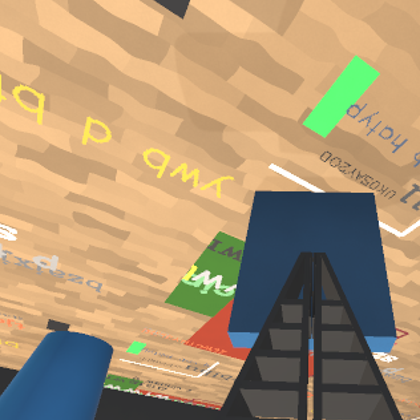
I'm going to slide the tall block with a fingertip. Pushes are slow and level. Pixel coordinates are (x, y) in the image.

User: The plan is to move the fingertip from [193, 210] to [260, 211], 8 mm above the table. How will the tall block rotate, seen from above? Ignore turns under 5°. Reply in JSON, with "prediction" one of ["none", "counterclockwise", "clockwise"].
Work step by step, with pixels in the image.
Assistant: In the image, it goes mostly right.
The center of mass is at [312, 260]. Projected to the push's height, it's at [313, 212].
The push's line passes through the center of mass.
Pushing right, through the center of mass, slides it with almost no turn.
Answer: {"prediction": "none"}
